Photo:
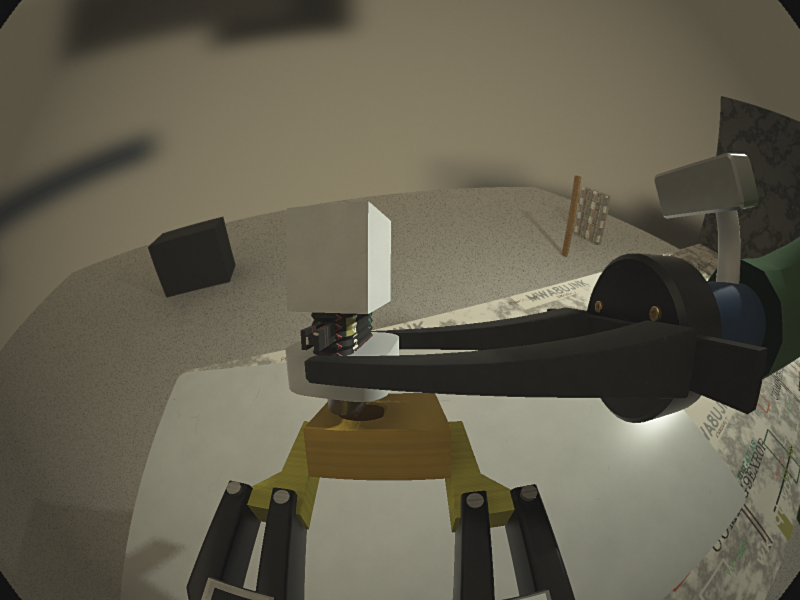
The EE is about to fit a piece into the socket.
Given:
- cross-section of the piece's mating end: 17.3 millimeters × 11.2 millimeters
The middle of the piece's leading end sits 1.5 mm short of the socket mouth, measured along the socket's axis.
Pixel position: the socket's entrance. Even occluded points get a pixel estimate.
(363, 410)

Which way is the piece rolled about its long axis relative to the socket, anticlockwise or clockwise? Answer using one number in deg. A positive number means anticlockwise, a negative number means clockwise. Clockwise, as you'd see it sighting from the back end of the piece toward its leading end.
-8.2

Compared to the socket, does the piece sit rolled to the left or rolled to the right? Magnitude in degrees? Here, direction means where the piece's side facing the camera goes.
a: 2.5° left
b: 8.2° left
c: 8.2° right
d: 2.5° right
b

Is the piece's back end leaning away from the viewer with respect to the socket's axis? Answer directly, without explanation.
No

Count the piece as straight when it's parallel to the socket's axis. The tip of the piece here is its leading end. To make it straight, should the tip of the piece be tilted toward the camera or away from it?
The tip should be tilted 9.5° toward the camera.

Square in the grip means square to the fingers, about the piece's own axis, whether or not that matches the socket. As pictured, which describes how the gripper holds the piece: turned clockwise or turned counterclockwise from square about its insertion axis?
It's held turned clockwise from square.

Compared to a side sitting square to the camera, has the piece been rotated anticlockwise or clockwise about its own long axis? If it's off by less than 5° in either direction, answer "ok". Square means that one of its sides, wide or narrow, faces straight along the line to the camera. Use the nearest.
Clockwise

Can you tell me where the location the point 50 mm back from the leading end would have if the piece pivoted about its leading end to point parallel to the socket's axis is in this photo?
(345, 252)

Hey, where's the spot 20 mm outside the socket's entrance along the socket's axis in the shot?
(361, 349)

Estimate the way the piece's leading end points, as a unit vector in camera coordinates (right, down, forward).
[0.00, 0.99, 0.10]

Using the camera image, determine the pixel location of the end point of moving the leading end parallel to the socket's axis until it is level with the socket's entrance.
(348, 408)

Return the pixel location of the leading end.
(348, 404)

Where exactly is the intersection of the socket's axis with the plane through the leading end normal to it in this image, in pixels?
(363, 405)

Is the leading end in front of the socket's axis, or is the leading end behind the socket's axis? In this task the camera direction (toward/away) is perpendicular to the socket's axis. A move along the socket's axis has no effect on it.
Behind

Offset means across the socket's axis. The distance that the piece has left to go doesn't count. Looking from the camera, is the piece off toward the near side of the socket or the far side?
Far side

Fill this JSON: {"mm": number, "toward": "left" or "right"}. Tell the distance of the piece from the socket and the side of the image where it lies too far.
{"mm": 5, "toward": "left"}

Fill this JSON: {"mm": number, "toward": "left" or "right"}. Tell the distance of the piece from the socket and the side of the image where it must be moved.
{"mm": 5, "toward": "right"}
